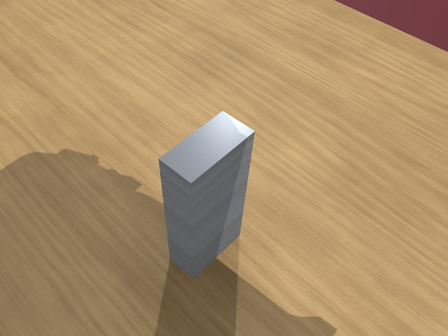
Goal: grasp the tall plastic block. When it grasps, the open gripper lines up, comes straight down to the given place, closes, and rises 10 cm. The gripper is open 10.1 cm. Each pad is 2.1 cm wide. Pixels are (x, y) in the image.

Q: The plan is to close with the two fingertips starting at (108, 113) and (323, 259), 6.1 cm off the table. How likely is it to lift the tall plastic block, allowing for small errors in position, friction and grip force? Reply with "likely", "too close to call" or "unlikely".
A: likely
